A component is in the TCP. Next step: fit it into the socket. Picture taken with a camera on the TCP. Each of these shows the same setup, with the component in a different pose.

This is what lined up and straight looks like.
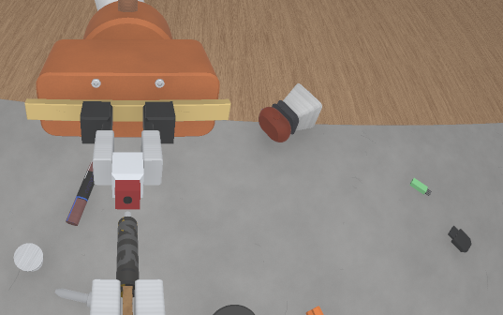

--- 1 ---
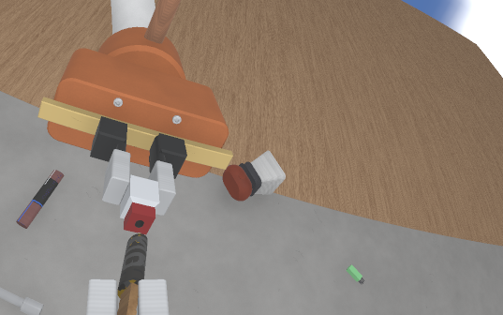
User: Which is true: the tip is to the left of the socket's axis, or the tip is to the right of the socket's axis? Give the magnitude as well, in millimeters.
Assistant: Left, 0.5 mm
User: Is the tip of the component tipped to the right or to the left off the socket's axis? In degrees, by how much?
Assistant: Right, 4.3 degrees
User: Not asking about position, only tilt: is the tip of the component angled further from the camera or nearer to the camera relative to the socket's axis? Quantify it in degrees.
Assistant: Further, 15.8 degrees
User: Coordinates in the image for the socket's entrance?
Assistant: (139, 223)
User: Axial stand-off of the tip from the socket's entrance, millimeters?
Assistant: 5.5 mm

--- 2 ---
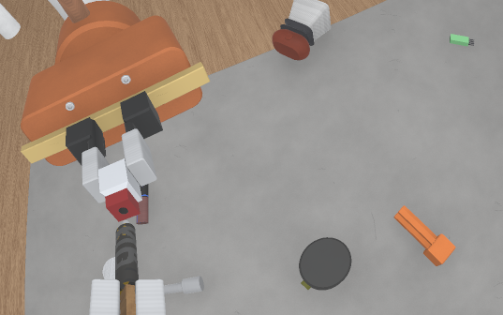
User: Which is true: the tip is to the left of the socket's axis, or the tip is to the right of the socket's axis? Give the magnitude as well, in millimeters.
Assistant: 0.0 mm
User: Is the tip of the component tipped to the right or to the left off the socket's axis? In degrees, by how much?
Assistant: Right, 4.1 degrees
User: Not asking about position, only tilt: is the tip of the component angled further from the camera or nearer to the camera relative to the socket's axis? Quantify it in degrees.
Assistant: Further, 10.7 degrees
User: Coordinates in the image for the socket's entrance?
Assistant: (123, 210)
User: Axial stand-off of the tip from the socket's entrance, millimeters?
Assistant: 6.7 mm

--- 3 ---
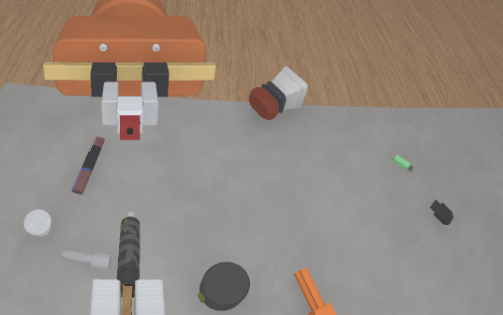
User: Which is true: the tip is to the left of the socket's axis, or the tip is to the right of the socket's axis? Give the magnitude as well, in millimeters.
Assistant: Right, 0.1 mm
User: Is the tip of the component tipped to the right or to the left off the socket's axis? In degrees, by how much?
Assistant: Right, 2.0 degrees
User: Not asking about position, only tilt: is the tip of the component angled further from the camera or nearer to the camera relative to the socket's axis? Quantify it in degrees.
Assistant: Further, 0.3 degrees
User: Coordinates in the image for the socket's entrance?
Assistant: (130, 131)
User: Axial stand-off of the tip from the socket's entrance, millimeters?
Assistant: 53.5 mm

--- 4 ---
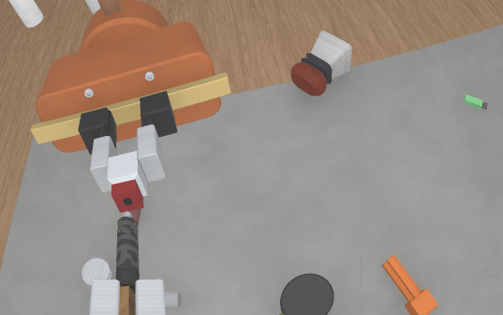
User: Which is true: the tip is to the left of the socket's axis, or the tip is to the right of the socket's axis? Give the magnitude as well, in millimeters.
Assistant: 0.0 mm
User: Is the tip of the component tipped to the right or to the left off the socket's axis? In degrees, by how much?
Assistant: Right, 0.1 degrees
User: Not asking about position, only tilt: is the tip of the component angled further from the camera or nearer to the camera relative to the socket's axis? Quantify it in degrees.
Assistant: Further, 0.2 degrees
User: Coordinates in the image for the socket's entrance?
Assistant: (127, 201)
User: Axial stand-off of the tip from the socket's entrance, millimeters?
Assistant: 6.9 mm

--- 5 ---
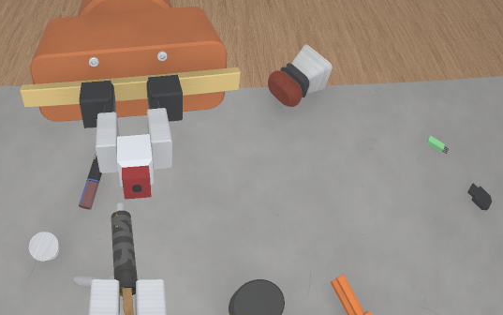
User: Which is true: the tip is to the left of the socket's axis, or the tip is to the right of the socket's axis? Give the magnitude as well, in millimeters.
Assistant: Left, 6.4 mm
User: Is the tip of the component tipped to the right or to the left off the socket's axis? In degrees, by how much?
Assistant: Left, 2.3 degrees
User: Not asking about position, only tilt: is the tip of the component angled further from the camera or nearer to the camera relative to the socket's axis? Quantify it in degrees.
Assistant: Nearer, 6.0 degrees
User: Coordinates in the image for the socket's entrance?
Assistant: (136, 188)
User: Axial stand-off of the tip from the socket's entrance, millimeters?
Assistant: 2.3 mm

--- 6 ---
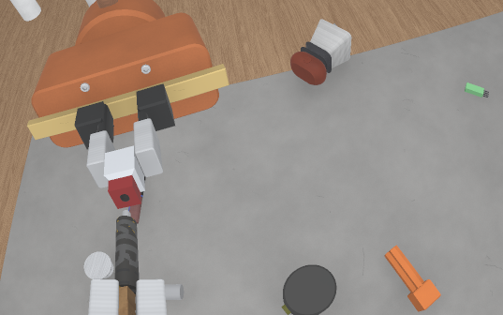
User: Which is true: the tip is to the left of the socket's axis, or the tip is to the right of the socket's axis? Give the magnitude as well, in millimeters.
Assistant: Right, 0.6 mm
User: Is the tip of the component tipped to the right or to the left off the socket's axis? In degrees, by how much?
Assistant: 0.0 degrees
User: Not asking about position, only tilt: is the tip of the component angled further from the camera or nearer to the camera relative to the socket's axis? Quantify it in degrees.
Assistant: 0.0 degrees
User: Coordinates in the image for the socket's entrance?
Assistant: (124, 197)
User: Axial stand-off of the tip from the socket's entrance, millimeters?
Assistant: 6.6 mm

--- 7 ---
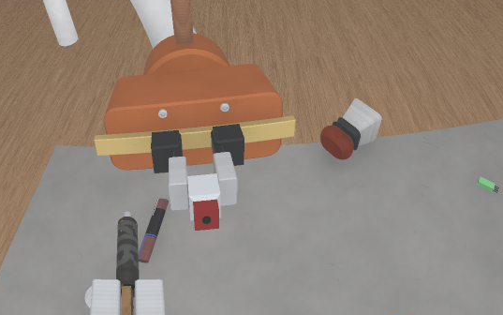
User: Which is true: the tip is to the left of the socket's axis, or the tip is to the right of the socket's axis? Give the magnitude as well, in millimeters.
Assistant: Left, 30.8 mm
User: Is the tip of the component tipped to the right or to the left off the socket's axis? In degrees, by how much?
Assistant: Left, 5.0 degrees
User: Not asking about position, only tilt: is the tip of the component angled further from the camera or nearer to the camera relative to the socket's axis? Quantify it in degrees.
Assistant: Nearer, 6.7 degrees
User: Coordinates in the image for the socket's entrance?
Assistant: (206, 220)
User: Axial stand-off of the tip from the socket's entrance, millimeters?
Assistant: 4.6 mm
